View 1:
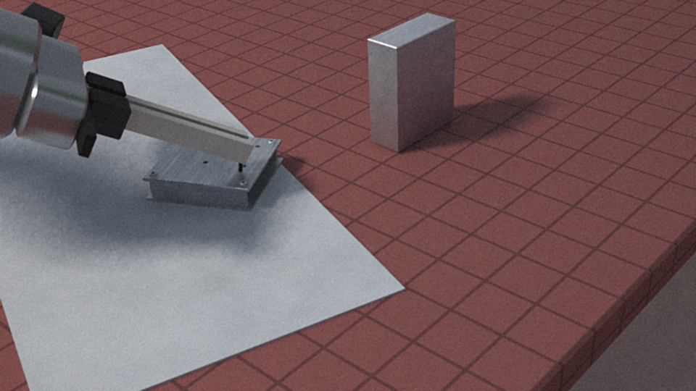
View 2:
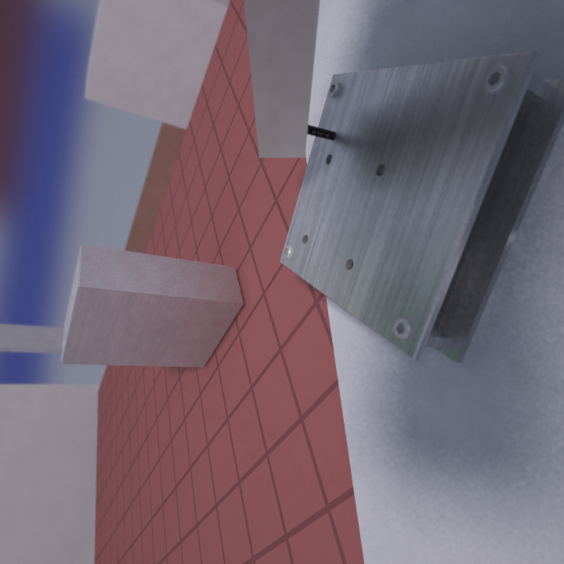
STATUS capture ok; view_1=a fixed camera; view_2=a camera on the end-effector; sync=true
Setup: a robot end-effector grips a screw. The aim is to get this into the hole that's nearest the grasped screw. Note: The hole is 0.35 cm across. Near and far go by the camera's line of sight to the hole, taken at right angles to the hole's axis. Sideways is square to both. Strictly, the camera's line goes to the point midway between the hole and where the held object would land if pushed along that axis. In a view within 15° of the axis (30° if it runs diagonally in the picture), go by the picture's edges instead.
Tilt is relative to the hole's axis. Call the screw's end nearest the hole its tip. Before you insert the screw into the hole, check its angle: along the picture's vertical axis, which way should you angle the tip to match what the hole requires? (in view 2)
Down

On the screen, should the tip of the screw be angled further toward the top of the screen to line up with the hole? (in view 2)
No

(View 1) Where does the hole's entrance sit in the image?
(243, 166)

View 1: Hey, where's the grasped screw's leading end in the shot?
(240, 171)

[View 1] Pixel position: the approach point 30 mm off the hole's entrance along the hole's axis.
(238, 126)

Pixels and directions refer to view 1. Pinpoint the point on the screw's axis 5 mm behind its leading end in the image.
(240, 164)

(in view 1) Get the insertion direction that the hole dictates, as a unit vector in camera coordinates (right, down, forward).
[0.04, 0.85, 0.53]

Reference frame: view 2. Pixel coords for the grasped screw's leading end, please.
(334, 136)

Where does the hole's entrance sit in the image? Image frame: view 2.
(328, 159)

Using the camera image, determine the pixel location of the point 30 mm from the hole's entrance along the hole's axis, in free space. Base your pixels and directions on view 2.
(246, 132)

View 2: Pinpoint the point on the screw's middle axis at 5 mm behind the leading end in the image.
(320, 132)

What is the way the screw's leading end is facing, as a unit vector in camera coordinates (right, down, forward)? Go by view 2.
[0.92, 0.10, 0.37]

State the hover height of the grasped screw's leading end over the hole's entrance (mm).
0

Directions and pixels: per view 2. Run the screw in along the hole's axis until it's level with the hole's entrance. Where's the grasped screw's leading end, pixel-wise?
(335, 136)

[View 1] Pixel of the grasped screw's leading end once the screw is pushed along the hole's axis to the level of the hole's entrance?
(240, 171)

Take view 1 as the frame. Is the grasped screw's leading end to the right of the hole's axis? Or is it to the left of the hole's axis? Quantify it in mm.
3 mm left
